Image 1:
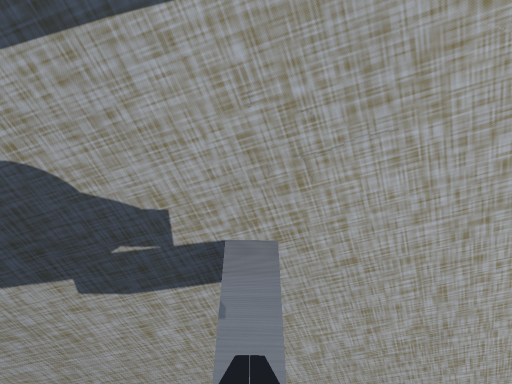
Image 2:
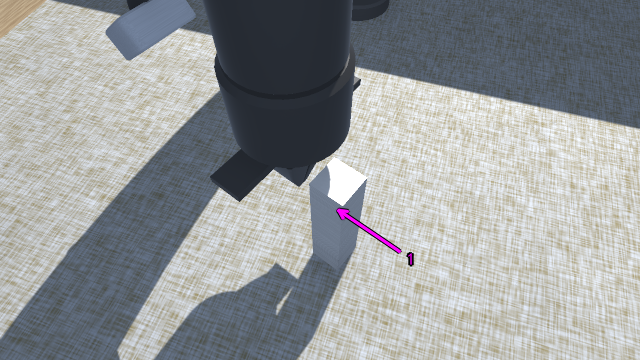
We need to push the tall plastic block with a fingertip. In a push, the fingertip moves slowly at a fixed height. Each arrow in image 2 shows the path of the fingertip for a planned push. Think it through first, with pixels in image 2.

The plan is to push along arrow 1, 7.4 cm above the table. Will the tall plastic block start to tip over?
Center of mass: (336, 220)
Path: (399, 251) to (338, 210)
The push is 7.4 cm up, and the edge of the base is 1.3 cm past the center of mass.
Tipping takes table friction over about 0.2, and most tables have more.
Answer: Yes.
